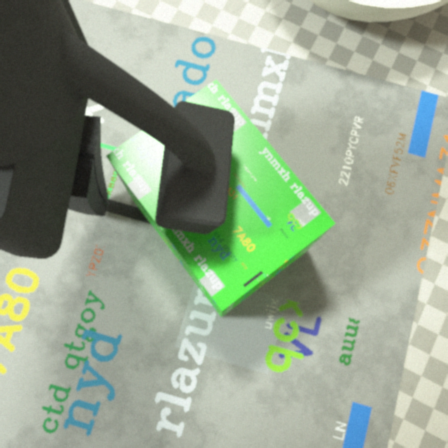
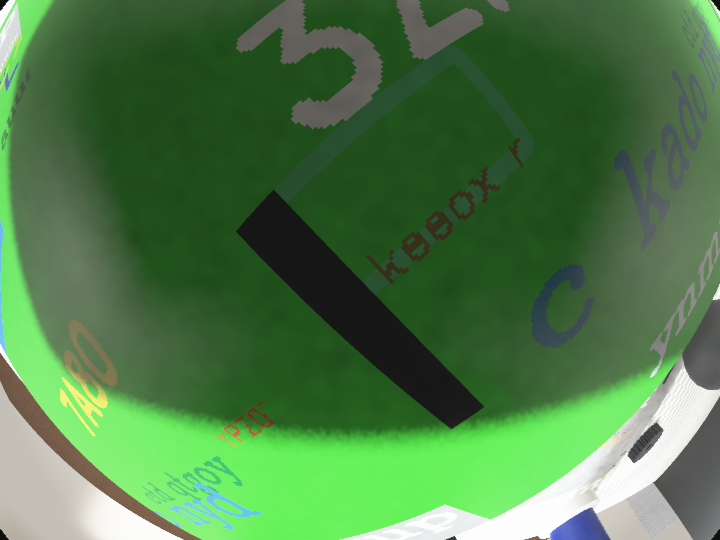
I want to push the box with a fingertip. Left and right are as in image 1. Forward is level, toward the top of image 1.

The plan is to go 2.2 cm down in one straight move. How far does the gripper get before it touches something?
About 0.7 cm
